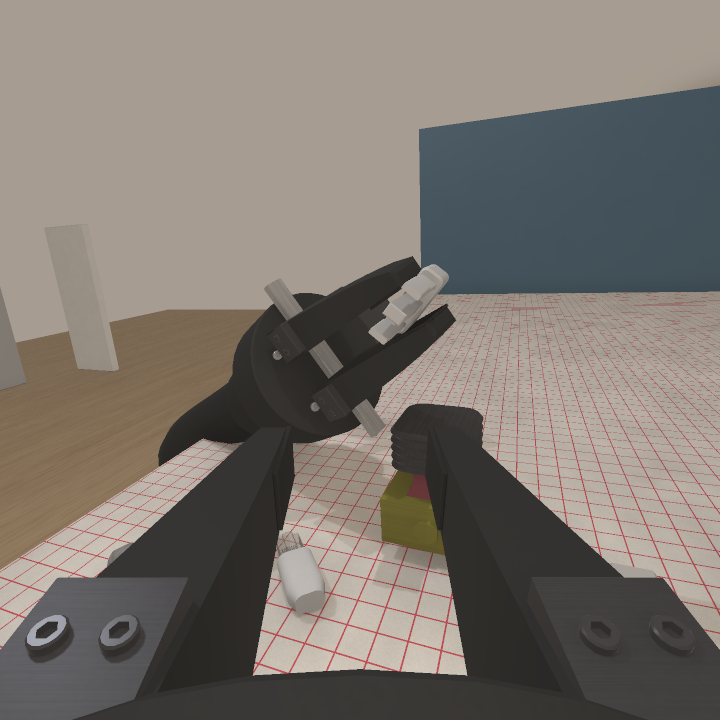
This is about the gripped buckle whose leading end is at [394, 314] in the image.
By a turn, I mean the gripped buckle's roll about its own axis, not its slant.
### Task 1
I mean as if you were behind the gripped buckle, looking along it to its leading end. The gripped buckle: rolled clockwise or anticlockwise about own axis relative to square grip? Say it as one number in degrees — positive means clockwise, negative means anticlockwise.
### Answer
18
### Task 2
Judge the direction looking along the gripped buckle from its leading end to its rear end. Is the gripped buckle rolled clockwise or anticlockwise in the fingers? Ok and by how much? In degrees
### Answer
18° anticlockwise
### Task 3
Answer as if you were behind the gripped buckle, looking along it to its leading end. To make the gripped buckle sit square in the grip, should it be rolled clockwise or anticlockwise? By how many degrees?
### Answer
18° anticlockwise
